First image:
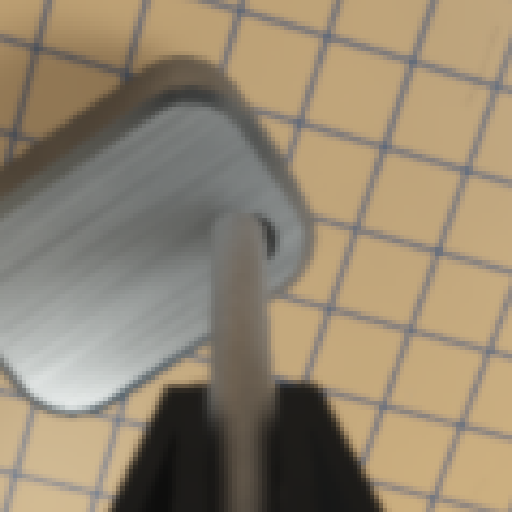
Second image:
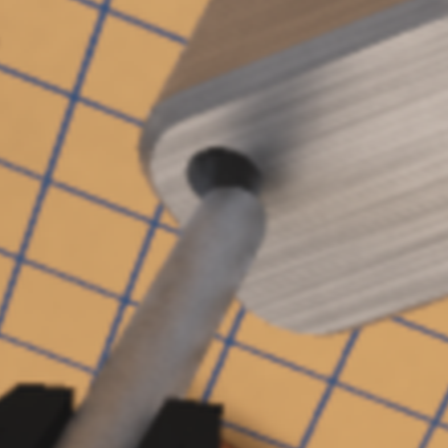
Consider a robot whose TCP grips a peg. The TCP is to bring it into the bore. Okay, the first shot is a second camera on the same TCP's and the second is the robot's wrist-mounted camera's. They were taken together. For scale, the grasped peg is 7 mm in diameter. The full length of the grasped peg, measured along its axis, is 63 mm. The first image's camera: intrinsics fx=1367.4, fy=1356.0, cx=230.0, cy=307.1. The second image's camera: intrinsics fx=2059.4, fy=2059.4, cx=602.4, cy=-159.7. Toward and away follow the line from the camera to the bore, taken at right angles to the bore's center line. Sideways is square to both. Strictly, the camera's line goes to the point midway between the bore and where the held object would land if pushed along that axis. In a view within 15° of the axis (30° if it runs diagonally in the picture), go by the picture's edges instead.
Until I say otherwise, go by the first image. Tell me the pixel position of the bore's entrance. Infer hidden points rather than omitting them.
(248, 241)
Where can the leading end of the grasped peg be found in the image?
(237, 231)
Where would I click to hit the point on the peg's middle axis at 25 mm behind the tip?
(240, 345)
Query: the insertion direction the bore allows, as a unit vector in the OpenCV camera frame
[-0.06, -0.31, 0.95]
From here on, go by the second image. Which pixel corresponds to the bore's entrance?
(224, 178)
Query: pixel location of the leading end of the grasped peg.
(232, 217)
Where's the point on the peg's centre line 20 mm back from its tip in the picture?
(180, 314)
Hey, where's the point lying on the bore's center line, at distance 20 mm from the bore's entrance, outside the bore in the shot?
(156, 323)
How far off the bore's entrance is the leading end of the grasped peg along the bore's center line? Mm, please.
2.8 mm
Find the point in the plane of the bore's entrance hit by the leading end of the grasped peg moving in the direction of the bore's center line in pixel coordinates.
(241, 198)
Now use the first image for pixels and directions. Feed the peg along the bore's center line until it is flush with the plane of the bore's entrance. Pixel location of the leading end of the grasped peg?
(236, 226)
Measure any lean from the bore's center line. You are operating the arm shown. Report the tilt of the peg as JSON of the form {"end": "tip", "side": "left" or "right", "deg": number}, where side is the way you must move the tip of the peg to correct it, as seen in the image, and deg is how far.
{"end": "tip", "side": "left", "deg": 7}
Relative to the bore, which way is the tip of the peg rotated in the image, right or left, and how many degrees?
Right, 7 degrees
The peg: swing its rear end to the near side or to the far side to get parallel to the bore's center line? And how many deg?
15° to the near side
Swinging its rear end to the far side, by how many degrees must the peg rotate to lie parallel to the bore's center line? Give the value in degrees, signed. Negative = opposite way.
-15
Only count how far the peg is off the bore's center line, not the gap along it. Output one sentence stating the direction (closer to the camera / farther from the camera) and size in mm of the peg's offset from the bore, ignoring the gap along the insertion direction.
The peg is 2.5 mm closer to the camera.
